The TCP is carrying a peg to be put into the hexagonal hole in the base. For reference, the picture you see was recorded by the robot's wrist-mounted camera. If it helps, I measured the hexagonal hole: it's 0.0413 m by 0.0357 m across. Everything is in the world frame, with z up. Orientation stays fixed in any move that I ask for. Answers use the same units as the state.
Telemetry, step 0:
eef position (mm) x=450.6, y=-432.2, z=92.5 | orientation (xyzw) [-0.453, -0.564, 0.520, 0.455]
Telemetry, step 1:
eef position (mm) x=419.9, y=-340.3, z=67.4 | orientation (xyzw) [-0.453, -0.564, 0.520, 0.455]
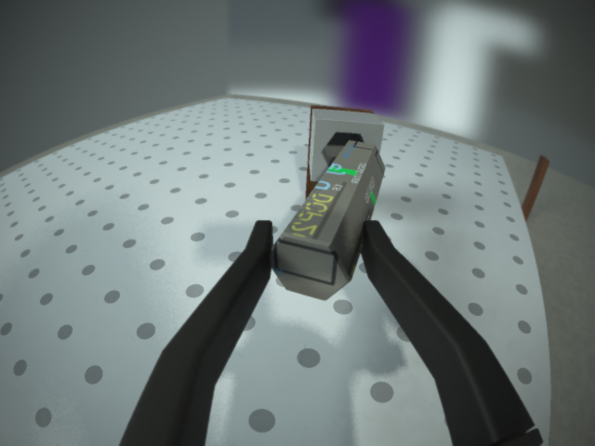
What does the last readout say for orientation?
[-0.453, -0.564, 0.520, 0.455]
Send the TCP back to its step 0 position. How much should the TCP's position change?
x=30.7, y=-91.9, z=25.1
